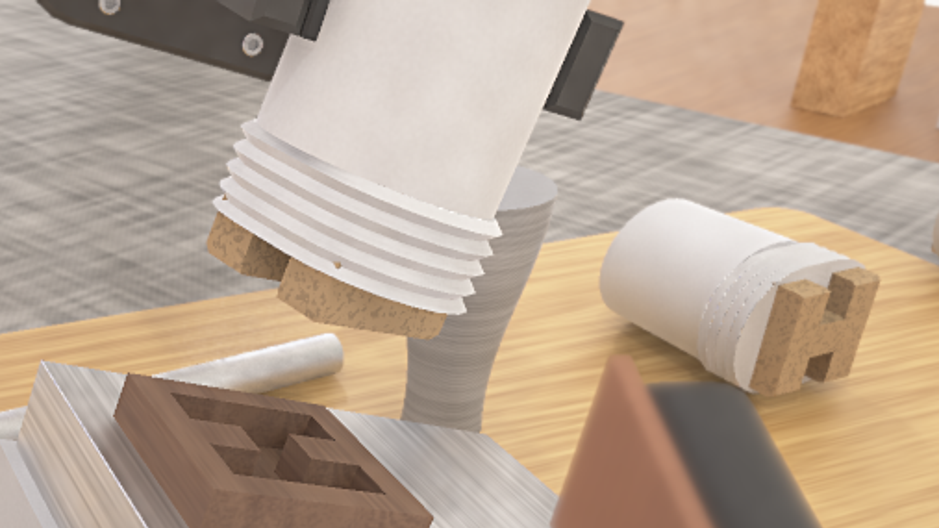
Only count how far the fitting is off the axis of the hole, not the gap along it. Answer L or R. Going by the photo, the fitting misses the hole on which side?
L
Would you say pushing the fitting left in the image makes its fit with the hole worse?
Yes
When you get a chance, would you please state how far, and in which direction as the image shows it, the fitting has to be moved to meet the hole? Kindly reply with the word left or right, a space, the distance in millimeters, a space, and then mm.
right 2.0 mm
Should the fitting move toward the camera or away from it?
toward
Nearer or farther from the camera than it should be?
farther
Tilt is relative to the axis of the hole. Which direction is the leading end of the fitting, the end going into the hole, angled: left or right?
left
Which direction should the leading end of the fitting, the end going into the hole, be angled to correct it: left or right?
right
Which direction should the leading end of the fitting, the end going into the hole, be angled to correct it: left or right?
right
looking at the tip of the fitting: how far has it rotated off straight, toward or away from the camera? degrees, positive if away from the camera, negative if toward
-2°
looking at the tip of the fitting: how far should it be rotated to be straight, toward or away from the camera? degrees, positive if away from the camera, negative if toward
+2°
